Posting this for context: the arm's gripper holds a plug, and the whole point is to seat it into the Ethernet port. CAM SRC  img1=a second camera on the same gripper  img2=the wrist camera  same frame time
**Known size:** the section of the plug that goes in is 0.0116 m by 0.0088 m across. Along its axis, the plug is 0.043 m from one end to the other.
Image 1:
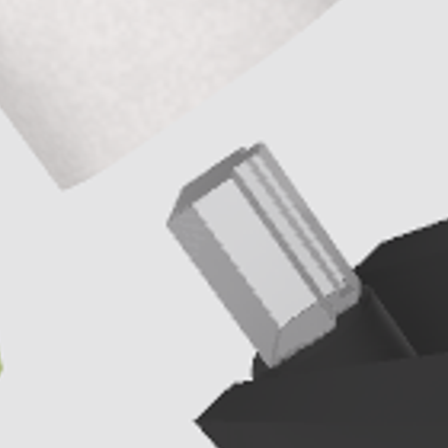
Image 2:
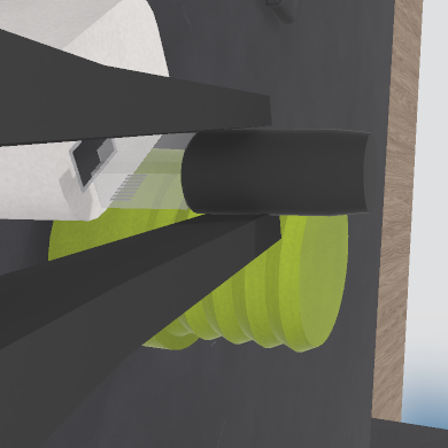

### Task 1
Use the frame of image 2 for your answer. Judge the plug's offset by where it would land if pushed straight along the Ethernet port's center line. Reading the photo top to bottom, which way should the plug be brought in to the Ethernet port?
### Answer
Toward the top

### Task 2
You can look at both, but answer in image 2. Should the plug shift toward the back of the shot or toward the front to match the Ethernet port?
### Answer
Toward the back

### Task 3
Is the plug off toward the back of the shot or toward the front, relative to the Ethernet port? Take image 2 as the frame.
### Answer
Toward the front
